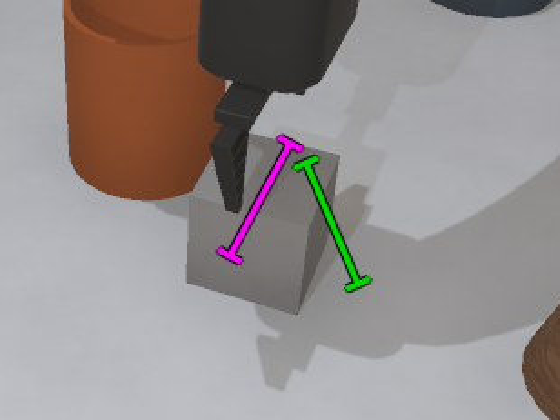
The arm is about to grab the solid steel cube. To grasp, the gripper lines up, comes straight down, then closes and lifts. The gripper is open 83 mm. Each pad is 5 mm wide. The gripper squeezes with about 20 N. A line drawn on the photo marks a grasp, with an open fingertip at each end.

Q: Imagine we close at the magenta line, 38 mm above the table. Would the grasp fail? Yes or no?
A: No
